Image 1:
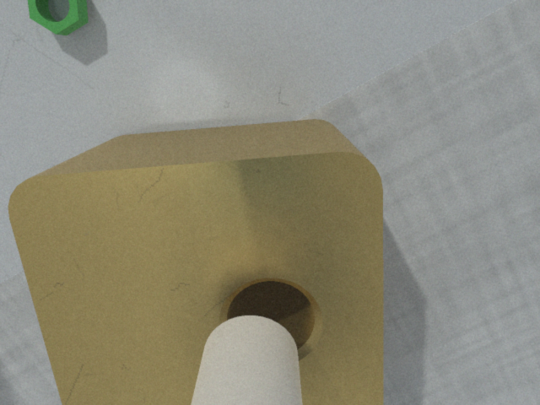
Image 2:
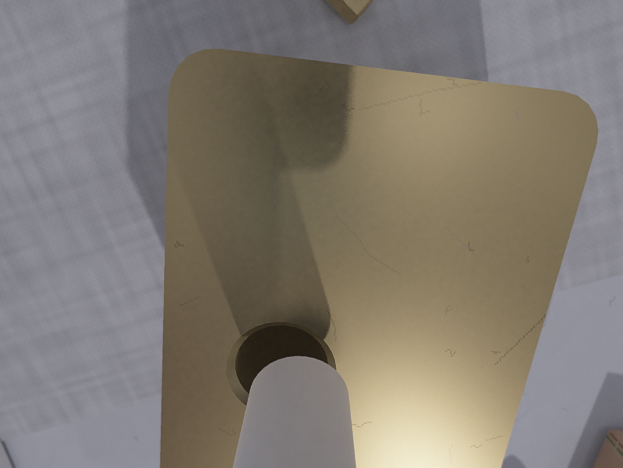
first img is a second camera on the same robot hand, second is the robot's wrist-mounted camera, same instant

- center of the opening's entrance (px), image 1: [270, 324]
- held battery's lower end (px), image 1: [250, 355]
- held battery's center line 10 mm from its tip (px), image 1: [248, 392]
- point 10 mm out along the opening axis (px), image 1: [270, 354]
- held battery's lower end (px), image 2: [299, 398]
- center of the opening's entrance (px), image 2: [281, 371]
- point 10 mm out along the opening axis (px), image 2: [277, 403]
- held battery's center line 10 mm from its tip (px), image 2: [296, 437]
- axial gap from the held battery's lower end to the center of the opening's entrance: 8.9 mm
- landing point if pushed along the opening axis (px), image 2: [300, 370]
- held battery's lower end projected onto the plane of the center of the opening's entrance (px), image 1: [252, 328]
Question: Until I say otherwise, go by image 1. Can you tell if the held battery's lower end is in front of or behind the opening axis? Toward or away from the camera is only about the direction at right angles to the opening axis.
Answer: behind
